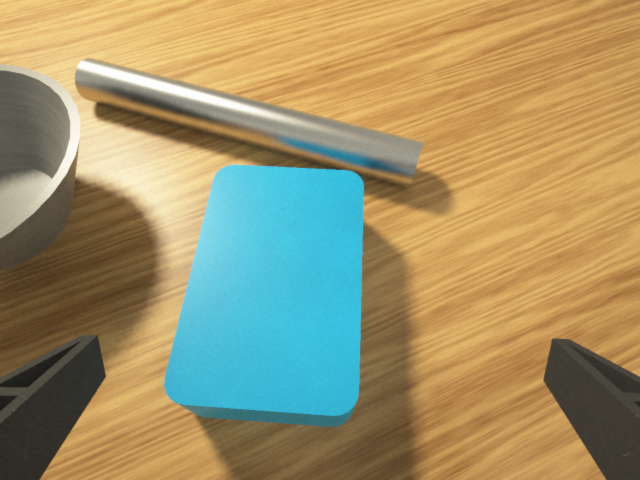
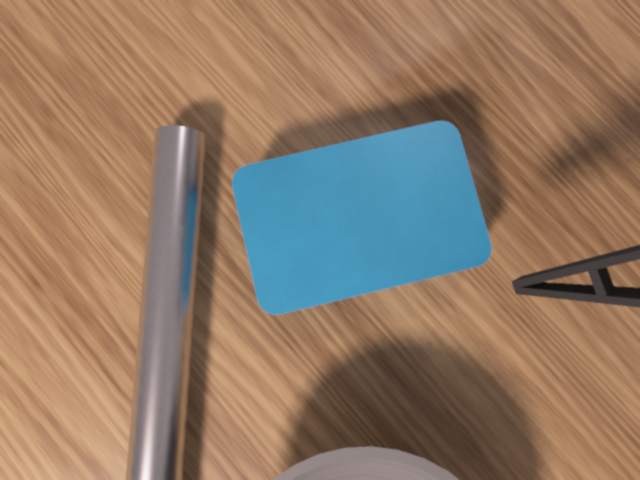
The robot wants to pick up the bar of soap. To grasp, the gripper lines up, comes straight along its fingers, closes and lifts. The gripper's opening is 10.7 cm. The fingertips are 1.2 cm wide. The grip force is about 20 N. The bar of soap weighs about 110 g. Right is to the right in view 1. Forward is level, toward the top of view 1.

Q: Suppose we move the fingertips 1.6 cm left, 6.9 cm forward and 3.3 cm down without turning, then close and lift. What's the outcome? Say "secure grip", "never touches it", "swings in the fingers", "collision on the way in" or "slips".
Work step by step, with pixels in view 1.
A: Open fingertips: (144, 201) and (418, 202)
Their height above the table: 2.0 cm
Way in: clear.
The fingers overlap it by 1.6 cm from their tips.
Width at the pads: 5.7 cm
Once gripped, the pads press on it head-on.
Weight: about 110 g
Center of mass: (279, 285)
The pads can hold that.
Answer: secure grip

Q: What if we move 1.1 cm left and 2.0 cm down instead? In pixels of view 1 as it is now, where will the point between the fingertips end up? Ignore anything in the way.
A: (284, 376)

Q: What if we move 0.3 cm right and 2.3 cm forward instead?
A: (336, 270)

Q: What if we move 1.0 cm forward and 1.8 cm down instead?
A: (323, 340)

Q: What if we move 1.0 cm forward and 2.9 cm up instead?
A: (323, 265)

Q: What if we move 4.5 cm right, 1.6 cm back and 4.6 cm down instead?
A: (465, 446)
